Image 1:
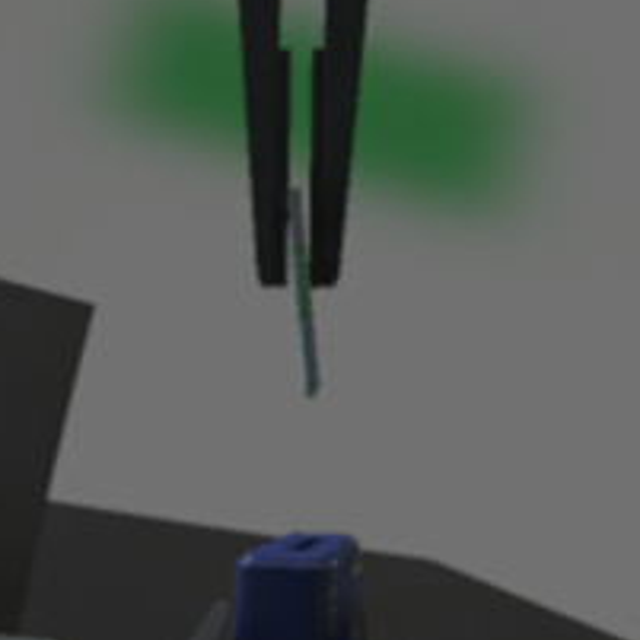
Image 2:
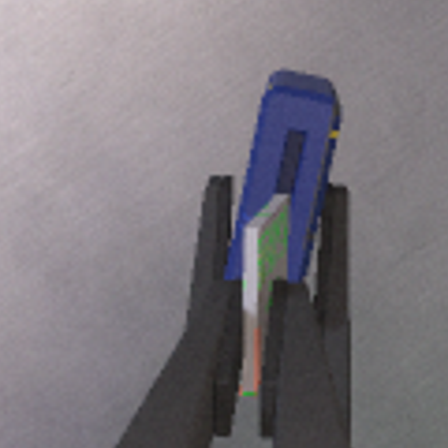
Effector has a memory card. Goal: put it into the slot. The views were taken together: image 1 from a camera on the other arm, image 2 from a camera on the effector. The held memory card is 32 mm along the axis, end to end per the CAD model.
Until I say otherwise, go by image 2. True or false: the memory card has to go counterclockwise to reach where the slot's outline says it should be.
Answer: False.
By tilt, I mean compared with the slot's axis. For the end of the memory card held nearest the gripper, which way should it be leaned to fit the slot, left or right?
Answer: right
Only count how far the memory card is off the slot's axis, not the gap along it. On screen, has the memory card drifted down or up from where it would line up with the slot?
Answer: Down
